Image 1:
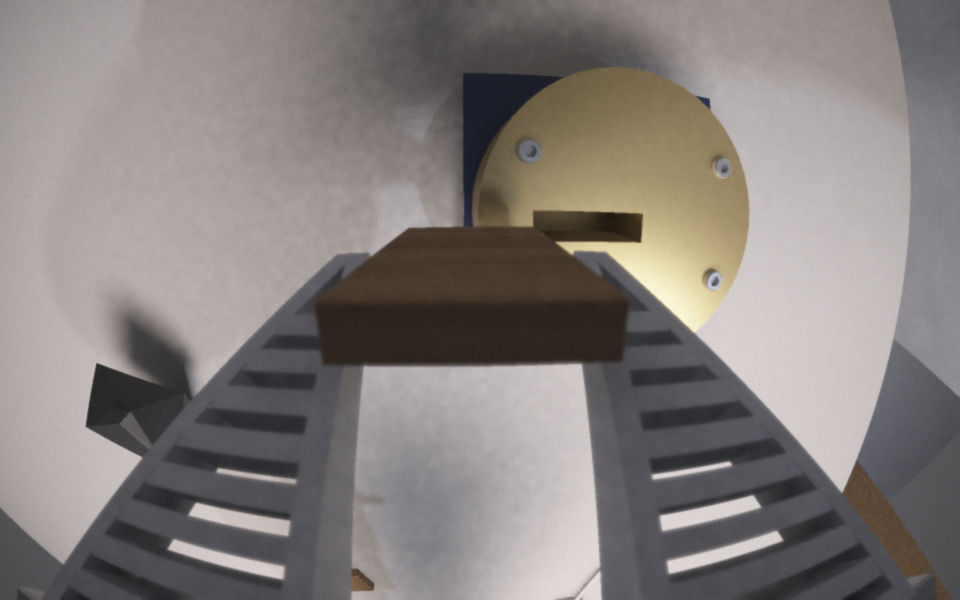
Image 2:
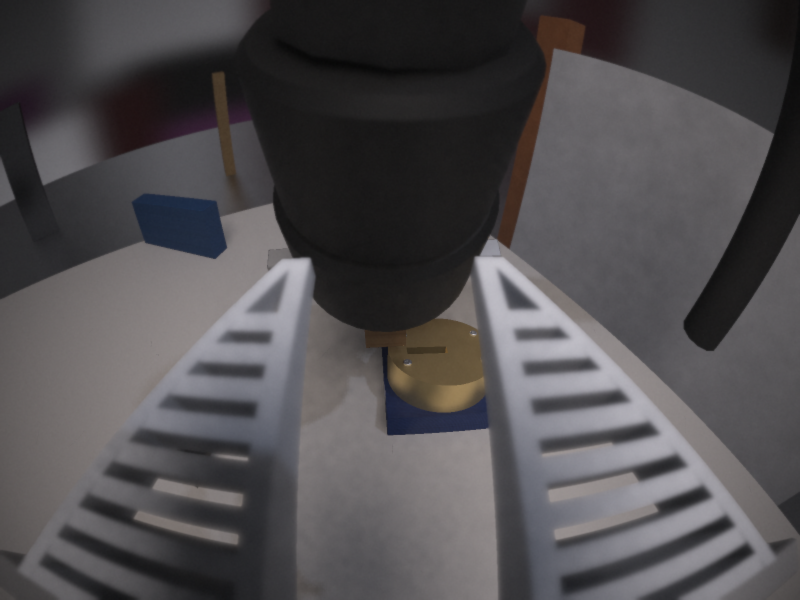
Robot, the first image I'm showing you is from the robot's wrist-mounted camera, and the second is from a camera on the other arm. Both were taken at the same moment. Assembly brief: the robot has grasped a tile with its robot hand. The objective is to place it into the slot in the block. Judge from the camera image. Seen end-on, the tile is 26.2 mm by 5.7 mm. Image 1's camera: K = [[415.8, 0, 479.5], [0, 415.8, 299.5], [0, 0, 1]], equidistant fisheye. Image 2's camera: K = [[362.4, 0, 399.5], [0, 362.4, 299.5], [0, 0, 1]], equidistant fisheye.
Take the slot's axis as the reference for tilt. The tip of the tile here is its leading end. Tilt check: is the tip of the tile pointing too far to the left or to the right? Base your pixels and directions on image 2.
right
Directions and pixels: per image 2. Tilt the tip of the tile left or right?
Left
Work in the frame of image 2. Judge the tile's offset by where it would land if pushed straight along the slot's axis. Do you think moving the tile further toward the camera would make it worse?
Yes
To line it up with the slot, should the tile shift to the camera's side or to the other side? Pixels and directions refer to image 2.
the other side
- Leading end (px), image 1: [471, 239]
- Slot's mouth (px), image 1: [590, 226]
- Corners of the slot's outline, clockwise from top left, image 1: [533, 210], [643, 213], [641, 242], [532, 241]
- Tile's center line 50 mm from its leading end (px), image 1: [472, 315]
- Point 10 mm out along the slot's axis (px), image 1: [605, 232]
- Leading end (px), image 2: [385, 344]
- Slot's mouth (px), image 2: [427, 350]
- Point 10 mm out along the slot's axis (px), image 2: [428, 338]
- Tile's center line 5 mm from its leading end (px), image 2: [385, 338]
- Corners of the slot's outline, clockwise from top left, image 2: [406, 347], [446, 346], [448, 352], [407, 354]
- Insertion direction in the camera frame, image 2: [-0.04, 0.86, 0.50]
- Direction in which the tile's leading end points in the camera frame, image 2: [0.01, 0.86, 0.50]
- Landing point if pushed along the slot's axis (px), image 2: [385, 353]
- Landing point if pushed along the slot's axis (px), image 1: [469, 235]
